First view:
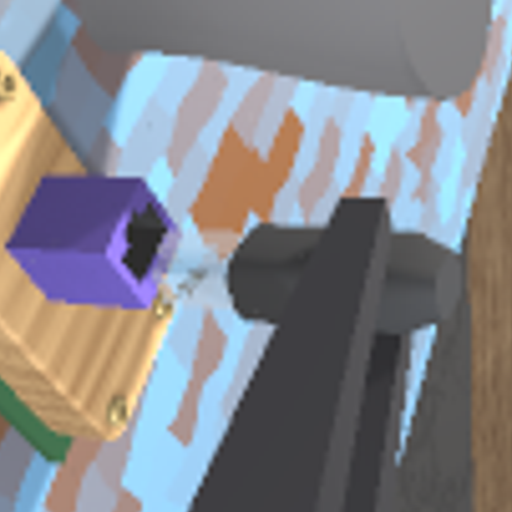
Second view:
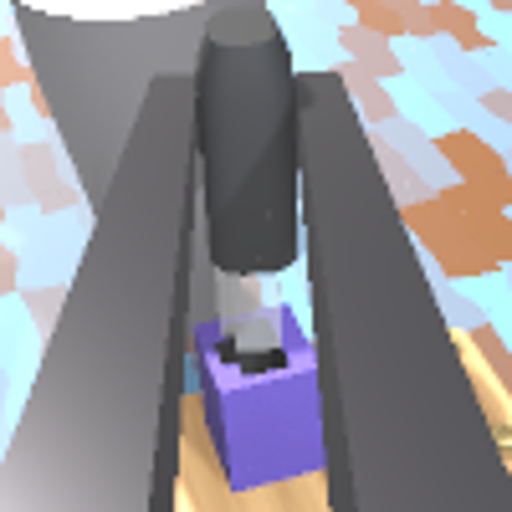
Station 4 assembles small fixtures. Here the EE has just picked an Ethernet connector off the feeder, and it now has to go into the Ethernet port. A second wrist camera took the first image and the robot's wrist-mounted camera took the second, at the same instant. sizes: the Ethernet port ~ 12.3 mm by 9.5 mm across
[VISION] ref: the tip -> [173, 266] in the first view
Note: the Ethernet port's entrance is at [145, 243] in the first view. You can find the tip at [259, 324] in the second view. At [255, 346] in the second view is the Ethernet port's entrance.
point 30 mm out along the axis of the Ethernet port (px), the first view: [297, 251]
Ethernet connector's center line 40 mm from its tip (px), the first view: [393, 281]
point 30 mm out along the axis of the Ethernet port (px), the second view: [240, 185]
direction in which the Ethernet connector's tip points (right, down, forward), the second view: [0.05, 0.90, 0.43]
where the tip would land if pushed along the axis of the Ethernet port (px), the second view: [262, 364]
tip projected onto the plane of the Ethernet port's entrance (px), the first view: [134, 263]

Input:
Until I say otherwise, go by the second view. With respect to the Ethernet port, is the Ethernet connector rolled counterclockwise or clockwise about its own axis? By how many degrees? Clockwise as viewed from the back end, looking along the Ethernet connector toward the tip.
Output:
clockwise, 16°

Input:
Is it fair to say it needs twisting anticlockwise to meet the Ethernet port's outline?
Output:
Yes

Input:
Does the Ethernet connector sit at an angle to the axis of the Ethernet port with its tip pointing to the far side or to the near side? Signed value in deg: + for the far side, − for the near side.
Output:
0

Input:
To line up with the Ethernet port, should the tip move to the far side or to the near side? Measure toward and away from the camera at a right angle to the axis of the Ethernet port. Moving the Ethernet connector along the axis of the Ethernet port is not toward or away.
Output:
far side

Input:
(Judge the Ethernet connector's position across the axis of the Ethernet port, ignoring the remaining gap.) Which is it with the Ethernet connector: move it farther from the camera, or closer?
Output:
Move it farther from the camera, 4.2 mm.

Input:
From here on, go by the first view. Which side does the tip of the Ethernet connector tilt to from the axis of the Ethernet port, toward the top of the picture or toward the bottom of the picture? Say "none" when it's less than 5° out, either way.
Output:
none
